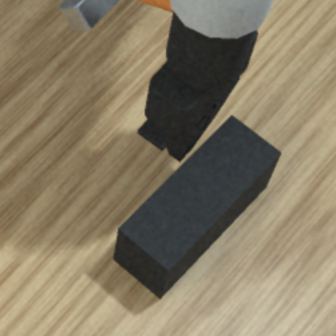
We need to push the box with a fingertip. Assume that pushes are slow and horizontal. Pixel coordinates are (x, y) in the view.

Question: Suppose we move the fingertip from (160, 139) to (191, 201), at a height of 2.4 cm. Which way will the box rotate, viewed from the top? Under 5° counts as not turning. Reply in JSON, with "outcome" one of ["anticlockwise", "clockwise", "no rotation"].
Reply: {"outcome": "no rotation"}
